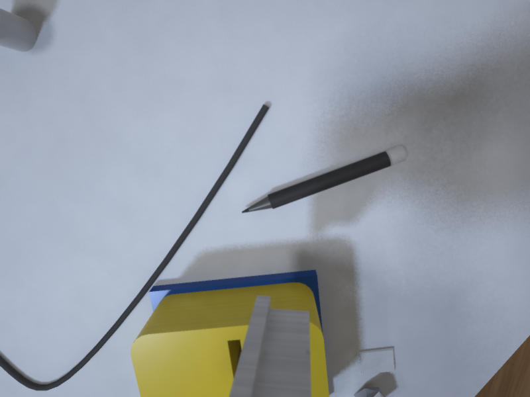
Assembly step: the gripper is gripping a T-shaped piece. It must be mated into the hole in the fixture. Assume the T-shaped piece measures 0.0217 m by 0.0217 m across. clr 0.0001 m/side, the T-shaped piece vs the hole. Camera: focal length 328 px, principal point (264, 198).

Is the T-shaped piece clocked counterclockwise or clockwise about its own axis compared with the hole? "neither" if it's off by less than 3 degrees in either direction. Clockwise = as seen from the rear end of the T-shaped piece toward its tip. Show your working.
Across its tip, its midline runs from (257, 318) to (308, 322)
Matched to the hole, that would run from (257, 321) to (308, 319)
So it's rolled about 7° clockwise
Answer: clockwise
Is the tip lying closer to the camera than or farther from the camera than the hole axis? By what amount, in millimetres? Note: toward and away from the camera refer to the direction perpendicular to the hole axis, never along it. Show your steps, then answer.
Tip at (282, 320), hole at (253, 359)
Gap along the axis ≈ 9.8 mm
Pushed straight in, it lands at (282, 307)
Its miss has a component of 52.5 px closer to the camera
Scale that way ≈ 1.94 px/mm
Offset = 52.5 / 1.94 = 27.1 mm
Answer: closer, 27.1 mm
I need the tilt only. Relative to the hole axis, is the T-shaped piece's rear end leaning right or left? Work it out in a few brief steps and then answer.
Tip at (282, 320)
30 mm back along its center line: (276, 373)
If it were straight, that would be at (284, 373)
The difference has a component of 7.9 px left
At about 3.04 px/mm, that's 7.9 / 3.04 = 2.6 mm
Its rear end leans asin(2.6 / 30) = 5° that way, so its tip points right
Answer: left
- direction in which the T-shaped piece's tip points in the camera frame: [0.12, -0.22, 0.97]
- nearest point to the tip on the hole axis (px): (252, 374)
